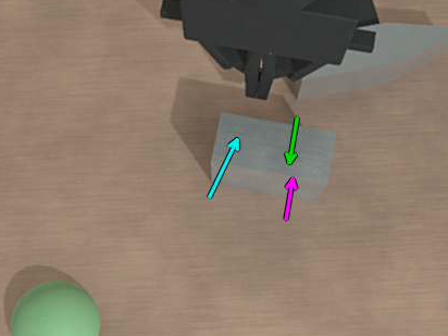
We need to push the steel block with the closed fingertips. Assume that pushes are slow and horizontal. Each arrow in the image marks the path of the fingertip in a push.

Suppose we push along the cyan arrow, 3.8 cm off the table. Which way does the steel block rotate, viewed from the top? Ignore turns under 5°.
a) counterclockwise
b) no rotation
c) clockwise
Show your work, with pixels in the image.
The push goes from [209, 196] to [237, 139].
In the image, it goes mostly up.
The center of mass is at [270, 159]. Projected to the push's height, it's at [272, 151].
The push's line passes left of the center of mass.
Pushing up, left of the center of mass, turns it clockwise.
Answer: c
